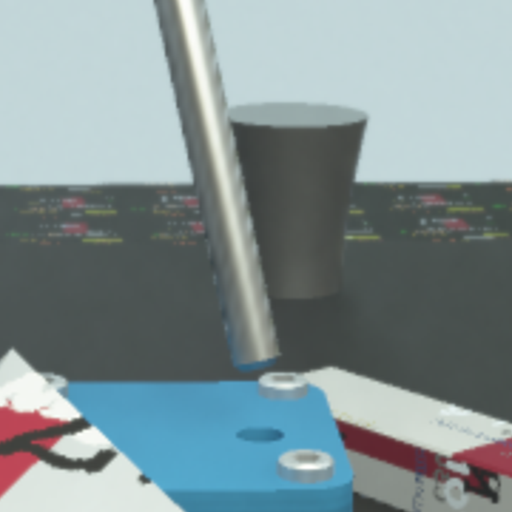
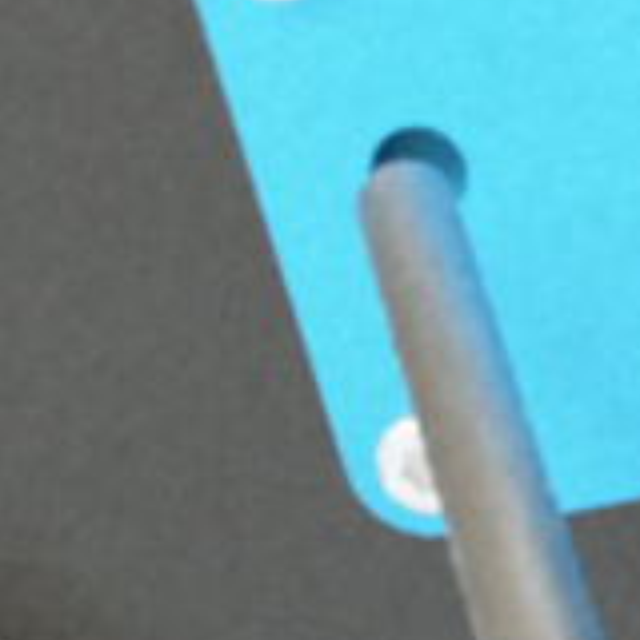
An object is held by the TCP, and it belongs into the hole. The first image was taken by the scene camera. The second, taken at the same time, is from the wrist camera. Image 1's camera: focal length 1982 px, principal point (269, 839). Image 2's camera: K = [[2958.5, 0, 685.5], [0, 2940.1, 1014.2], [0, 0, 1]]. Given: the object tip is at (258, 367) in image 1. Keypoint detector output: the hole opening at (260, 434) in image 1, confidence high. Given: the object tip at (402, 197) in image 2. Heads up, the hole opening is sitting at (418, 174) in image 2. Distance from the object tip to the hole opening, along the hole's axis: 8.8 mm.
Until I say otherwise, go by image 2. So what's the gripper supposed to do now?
Swing the object's rear end 17 deg to the left and 5 deg nearer to the camera, pivoting on its leading end. Move the object 1 mm to the right and 2 mm further from the camera. Then guide it straight in.
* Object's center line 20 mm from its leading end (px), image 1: (221, 195)
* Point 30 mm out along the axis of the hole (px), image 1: (263, 179)
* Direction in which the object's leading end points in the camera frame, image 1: [0.21, 0.93, 0.29]
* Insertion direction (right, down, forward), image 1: [-0.01, 0.88, 0.48]
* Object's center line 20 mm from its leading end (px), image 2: (464, 397)
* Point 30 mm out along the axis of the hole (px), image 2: (360, 393)
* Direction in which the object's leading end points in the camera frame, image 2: [-0.22, -0.71, 0.67]
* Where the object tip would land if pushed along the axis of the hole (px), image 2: (418, 141)
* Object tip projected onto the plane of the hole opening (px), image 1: (257, 439)
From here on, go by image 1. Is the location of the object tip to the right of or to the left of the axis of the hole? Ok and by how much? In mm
0 mm
